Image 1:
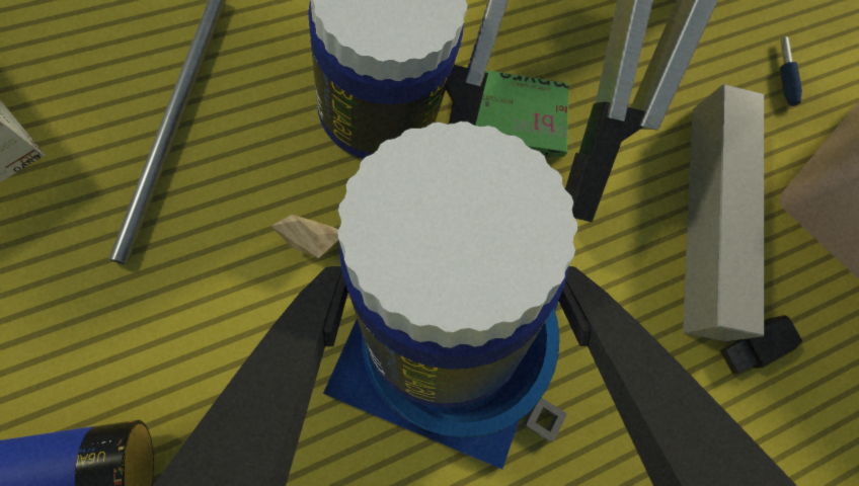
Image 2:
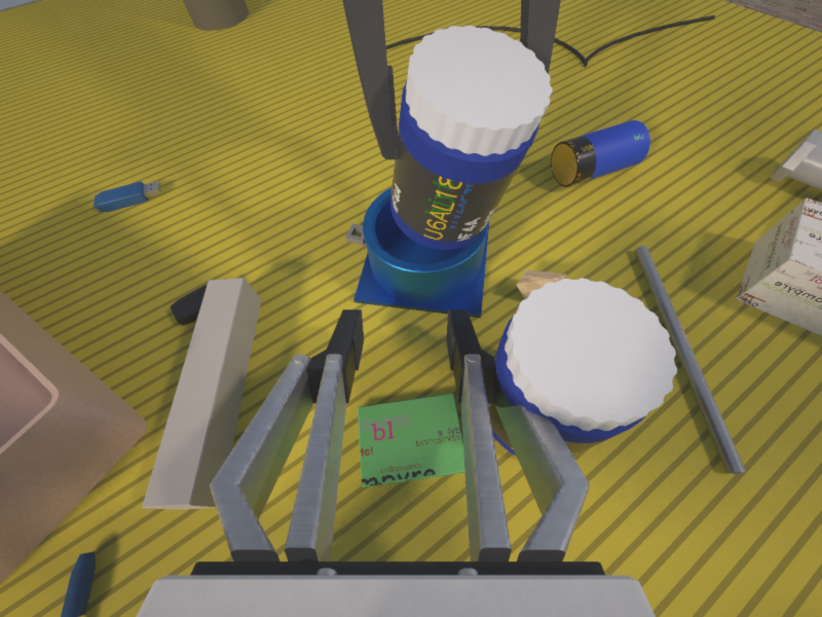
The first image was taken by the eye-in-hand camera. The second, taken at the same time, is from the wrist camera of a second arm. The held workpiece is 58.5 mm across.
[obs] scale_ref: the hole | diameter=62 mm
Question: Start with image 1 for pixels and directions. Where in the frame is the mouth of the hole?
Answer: (464, 332)
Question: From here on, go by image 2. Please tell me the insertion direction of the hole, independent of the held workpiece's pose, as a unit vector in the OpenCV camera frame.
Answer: [0.05, 0.51, 0.86]
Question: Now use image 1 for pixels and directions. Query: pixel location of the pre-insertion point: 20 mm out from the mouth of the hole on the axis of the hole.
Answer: (476, 326)
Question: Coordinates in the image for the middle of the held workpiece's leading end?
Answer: (445, 326)
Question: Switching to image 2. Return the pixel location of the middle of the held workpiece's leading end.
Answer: (439, 208)
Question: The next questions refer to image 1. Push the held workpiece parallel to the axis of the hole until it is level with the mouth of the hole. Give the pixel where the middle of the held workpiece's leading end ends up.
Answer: (441, 329)
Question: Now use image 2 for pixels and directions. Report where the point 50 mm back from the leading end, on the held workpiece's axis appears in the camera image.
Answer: (460, 141)
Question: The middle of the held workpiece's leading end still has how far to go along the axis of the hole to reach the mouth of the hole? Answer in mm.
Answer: 9.3 mm
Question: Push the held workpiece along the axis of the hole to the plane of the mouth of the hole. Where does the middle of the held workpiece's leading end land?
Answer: (439, 219)
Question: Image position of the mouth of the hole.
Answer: (424, 221)
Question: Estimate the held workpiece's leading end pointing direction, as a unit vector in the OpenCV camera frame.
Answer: [-0.12, 0.36, 0.93]
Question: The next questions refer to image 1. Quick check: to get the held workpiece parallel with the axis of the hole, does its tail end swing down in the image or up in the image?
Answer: Down
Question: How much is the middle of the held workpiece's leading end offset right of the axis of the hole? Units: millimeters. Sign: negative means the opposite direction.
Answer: -9.1
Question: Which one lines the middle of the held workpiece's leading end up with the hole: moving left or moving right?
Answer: Right
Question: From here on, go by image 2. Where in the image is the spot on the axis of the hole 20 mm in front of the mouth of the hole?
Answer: (423, 195)
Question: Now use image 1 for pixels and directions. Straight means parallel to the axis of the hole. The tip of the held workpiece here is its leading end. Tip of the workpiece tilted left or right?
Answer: Right
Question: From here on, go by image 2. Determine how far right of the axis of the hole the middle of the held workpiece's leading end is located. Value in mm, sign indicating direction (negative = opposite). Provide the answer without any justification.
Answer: 9.0
